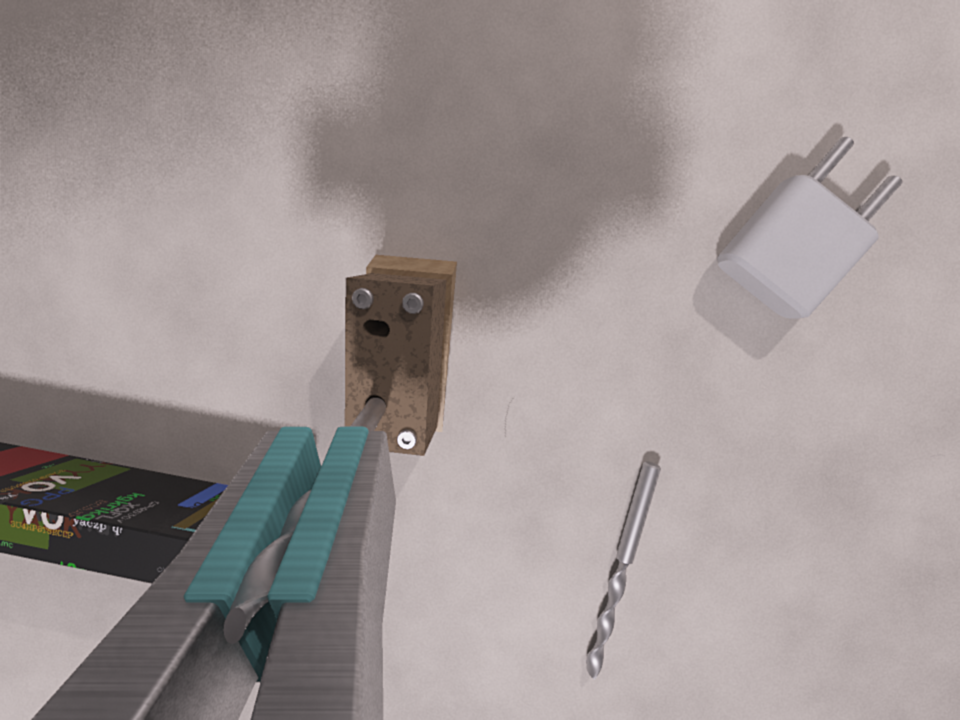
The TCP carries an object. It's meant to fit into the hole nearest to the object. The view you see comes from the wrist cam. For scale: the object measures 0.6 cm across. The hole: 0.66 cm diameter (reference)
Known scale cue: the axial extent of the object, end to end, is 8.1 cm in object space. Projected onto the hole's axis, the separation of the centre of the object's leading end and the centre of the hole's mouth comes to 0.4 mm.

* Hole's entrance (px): (374, 405)
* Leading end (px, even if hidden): (376, 406)
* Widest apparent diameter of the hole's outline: 21 px
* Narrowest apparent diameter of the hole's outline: 19 px
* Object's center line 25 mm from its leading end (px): (354, 441)
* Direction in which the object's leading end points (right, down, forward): [0.00, -0.25, 0.97]
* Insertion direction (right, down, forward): [0.08, -0.24, 0.97]
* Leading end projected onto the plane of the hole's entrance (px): (377, 406)
